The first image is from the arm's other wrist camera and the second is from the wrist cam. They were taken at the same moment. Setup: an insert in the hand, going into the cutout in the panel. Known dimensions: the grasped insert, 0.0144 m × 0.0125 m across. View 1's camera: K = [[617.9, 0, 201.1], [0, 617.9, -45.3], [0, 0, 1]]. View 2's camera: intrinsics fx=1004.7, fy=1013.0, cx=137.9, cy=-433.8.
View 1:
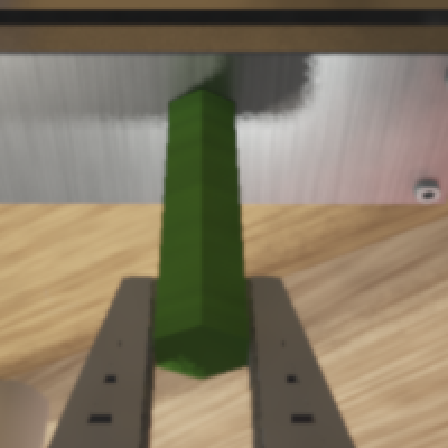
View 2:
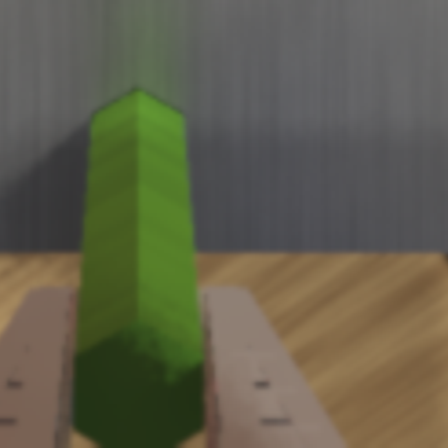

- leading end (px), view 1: (202, 116)
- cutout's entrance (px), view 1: (202, 115)
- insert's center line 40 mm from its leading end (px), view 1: (201, 336)
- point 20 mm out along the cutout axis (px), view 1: (202, 207)
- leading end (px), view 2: (137, 141)
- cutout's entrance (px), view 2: (137, 141)
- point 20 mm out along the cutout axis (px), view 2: (137, 237)
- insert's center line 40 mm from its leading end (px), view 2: (138, 375)
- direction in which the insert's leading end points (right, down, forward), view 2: [0.00, 0.00, 1.00]
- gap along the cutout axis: 0.2 mm
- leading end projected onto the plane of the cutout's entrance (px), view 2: (137, 141)
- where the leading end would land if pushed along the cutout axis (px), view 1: (202, 115)
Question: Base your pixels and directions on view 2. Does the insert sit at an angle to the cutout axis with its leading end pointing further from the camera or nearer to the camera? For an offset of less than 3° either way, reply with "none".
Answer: none
